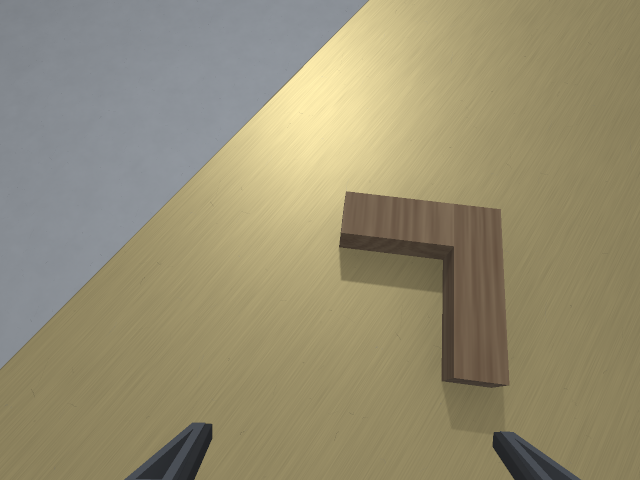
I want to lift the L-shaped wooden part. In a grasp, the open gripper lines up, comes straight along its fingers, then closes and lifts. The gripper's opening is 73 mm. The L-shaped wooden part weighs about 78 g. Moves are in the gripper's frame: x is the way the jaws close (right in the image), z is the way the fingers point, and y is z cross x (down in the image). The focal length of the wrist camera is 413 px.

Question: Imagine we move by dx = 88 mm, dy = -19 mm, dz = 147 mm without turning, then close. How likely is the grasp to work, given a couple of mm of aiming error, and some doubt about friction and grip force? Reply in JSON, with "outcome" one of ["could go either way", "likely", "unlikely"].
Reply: {"outcome": "could go either way"}

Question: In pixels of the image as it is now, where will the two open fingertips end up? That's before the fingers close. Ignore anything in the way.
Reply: (420, 264) and (540, 268)
